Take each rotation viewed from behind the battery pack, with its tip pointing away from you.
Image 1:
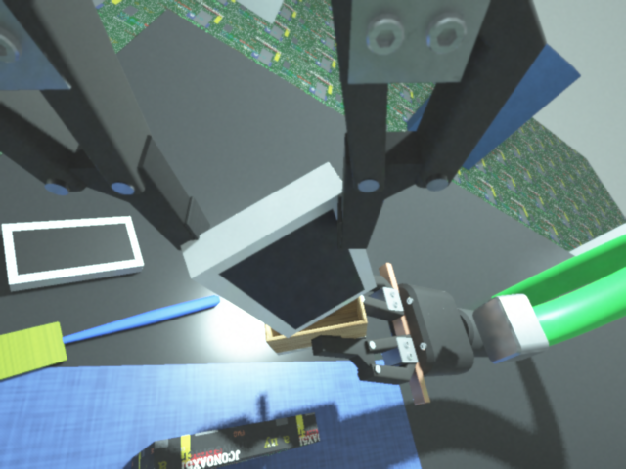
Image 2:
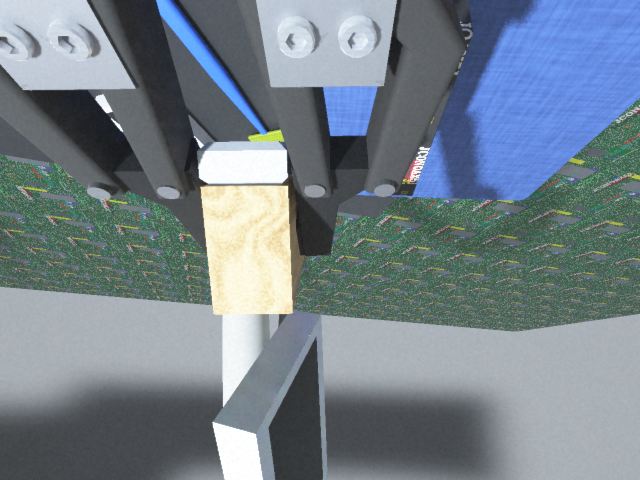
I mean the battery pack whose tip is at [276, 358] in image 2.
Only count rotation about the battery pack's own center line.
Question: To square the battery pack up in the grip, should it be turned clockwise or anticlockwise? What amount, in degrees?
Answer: Clockwise, 27 deg
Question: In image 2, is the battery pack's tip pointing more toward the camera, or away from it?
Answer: Toward
